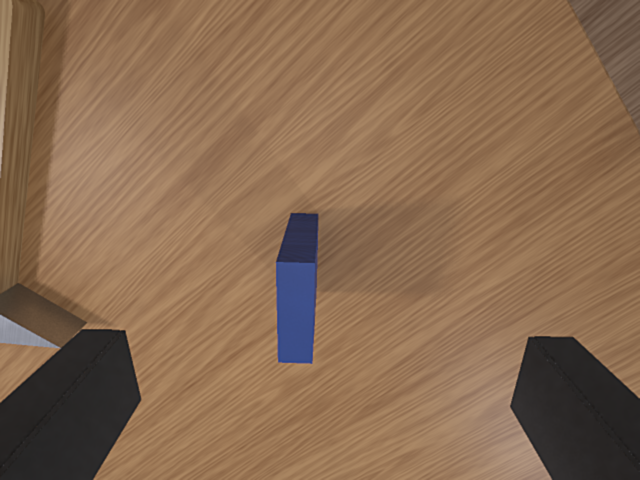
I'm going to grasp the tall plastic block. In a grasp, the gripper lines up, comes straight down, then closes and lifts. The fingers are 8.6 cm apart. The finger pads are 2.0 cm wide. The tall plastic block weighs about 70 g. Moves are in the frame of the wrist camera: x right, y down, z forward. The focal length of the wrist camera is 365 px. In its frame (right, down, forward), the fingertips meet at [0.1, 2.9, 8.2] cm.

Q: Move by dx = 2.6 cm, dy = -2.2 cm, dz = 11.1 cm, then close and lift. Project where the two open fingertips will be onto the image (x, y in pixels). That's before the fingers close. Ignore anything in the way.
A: [289, 251] and [452, 253]

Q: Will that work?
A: No

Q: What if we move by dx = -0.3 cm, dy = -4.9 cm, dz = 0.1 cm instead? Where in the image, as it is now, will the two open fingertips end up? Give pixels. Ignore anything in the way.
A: [121, 151] and [501, 154]

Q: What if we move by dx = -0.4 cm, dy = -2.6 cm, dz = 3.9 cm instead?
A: [181, 246] and [440, 249]

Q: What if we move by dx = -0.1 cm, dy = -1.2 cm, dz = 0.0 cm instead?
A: [129, 313] and [512, 319]

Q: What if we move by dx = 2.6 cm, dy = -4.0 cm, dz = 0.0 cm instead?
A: [249, 187] and [635, 190]

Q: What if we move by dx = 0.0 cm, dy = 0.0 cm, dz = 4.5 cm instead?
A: [199, 321] and [447, 325]

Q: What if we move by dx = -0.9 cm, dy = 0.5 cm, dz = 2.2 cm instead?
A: [142, 357] and [444, 362]
